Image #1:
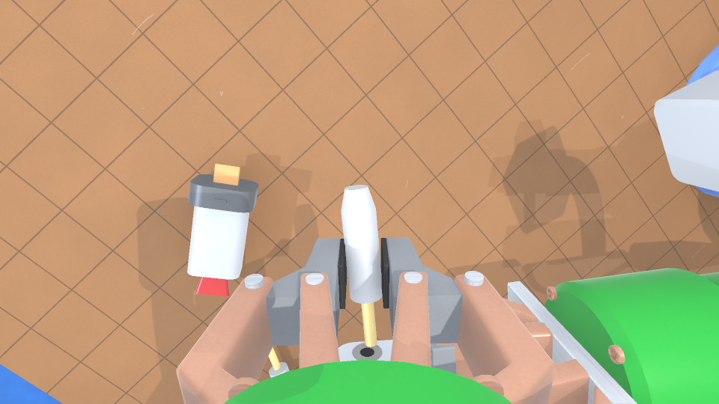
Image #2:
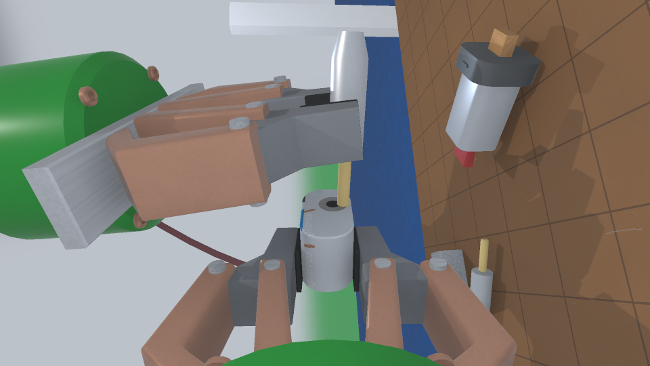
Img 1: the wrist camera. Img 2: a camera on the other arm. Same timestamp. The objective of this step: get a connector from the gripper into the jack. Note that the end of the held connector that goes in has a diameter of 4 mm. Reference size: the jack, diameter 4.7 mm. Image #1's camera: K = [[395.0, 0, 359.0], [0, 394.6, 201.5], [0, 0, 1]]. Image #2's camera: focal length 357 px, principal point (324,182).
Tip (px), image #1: (371,344)
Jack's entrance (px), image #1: (367,352)
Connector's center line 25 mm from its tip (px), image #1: (364,275)
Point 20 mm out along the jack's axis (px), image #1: (366,296)
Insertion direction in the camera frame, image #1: [0.02, 0.96, 0.28]
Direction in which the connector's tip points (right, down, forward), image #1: [0.09, 0.97, 0.24]
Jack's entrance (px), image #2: (332,204)
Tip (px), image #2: (342,205)
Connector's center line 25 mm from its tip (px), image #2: (346,132)
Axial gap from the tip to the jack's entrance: 0.3 mm
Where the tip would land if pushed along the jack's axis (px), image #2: (342,206)
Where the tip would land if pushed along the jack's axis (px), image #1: (371,345)
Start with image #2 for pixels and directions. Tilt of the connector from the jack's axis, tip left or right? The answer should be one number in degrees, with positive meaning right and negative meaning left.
-2
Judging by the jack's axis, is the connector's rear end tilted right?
Yes
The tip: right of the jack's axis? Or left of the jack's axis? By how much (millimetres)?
3.3 mm right
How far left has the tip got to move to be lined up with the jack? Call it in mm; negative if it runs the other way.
+3.3
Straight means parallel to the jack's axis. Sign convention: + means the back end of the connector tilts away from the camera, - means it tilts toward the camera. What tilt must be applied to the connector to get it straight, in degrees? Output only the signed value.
-4
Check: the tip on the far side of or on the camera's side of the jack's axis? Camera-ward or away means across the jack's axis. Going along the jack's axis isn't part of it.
Camera's side
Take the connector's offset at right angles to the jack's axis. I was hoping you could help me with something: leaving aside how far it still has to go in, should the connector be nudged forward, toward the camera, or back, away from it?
back
